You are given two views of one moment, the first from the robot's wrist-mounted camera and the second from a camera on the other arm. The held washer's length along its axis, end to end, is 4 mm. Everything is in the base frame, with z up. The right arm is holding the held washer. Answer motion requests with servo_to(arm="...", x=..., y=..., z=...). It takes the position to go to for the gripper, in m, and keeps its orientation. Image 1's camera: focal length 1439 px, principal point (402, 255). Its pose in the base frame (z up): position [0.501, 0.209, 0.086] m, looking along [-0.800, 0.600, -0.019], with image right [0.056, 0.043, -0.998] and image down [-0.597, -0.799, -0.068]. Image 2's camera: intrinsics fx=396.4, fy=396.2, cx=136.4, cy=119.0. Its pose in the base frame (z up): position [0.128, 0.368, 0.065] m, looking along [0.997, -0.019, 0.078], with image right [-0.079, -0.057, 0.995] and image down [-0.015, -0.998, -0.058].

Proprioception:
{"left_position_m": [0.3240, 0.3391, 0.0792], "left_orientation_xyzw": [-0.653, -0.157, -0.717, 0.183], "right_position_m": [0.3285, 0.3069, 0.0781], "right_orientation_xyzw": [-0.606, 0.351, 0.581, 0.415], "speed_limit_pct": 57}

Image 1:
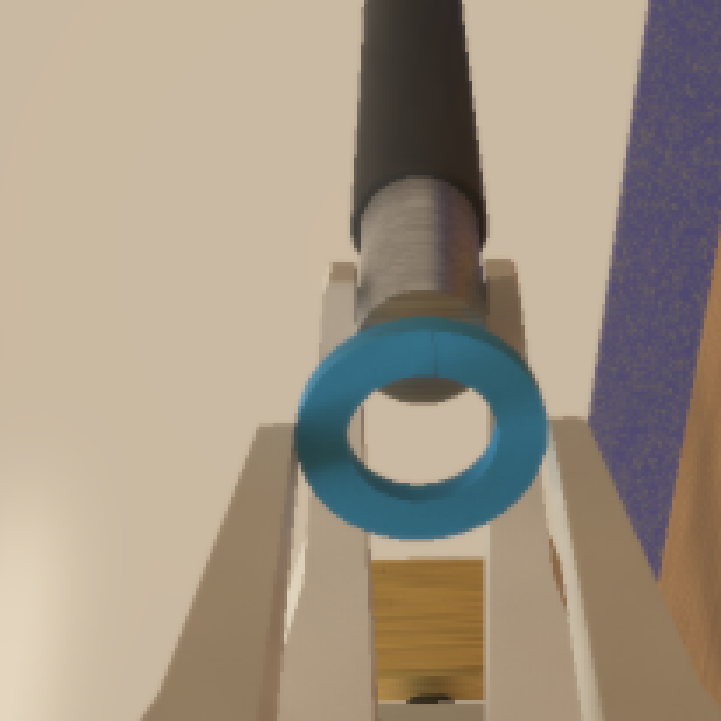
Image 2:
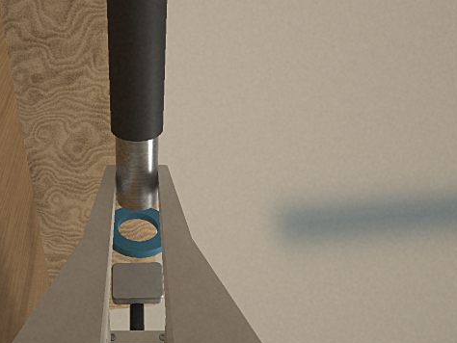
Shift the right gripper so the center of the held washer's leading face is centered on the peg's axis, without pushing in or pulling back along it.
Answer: servo_to(arm="right", x=0.3301, y=0.3077, z=0.0777)
